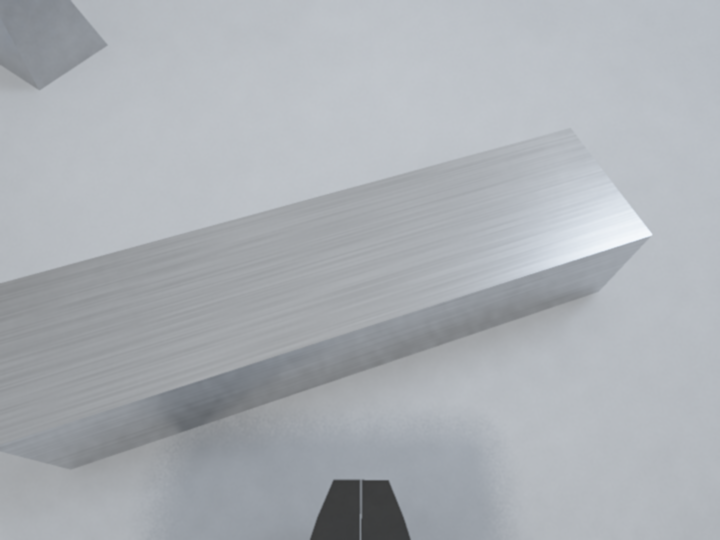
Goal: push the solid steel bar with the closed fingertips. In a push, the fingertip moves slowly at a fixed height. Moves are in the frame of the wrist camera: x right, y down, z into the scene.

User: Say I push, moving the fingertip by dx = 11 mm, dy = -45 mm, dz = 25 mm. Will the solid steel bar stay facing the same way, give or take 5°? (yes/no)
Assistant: no

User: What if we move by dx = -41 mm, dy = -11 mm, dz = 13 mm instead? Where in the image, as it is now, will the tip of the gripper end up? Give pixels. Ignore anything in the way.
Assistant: [171, 428]

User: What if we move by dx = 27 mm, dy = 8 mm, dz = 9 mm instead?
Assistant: [488, 525]
